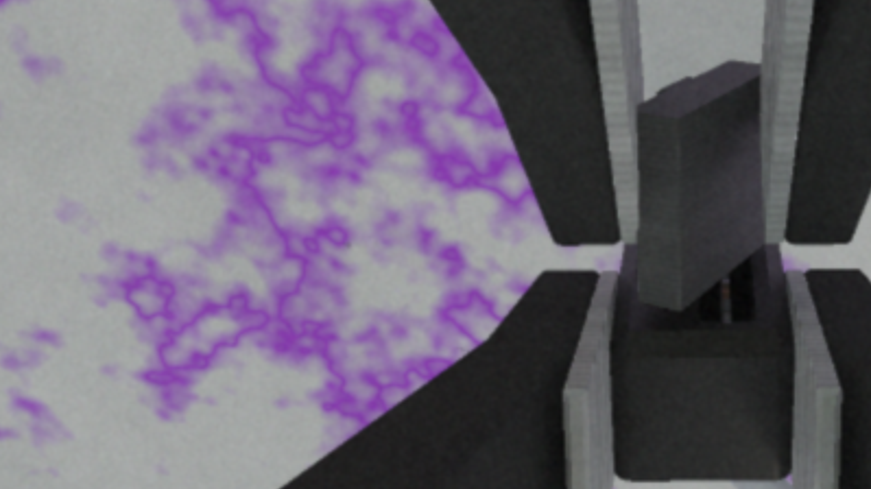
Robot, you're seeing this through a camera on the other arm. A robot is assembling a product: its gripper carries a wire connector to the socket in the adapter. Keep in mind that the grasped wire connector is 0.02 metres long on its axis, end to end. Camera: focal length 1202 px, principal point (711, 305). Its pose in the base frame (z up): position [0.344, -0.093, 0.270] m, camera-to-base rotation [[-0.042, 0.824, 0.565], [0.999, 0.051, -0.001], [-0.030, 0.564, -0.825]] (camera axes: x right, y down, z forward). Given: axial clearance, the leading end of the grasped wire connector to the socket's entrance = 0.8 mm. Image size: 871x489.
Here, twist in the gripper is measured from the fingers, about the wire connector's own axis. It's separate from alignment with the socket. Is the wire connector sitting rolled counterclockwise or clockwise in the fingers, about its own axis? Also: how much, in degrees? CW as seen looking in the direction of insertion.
Clockwise, 27°

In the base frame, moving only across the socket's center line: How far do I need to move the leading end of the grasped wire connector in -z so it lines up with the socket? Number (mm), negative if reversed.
0.2

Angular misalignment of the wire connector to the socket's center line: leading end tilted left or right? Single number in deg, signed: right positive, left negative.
0

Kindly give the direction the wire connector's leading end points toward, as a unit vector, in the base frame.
[0.99, 0.04, 0.16]

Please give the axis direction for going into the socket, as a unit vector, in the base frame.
[0.99, 0.05, 0.15]

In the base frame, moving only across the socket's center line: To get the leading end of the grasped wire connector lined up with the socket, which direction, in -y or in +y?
+y

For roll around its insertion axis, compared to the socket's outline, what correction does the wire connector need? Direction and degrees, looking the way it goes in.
Counterclockwise 27°

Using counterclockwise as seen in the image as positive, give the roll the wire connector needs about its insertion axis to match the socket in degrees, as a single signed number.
27

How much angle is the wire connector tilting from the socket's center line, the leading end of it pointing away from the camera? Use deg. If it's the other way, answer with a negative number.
0

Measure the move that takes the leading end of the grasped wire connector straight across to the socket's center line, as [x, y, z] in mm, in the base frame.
[-0.1, 2.1, -0.2]
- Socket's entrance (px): (726, 277)
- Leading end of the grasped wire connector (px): (705, 271)
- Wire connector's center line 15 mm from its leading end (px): (706, 133)
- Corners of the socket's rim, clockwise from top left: (699, 239), (749, 239), (757, 322), (699, 322)
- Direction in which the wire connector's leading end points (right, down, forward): [0.00, 0.91, 0.42]
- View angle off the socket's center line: 66°
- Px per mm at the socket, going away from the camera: 3.9
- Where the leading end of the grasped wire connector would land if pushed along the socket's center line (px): (705, 278)
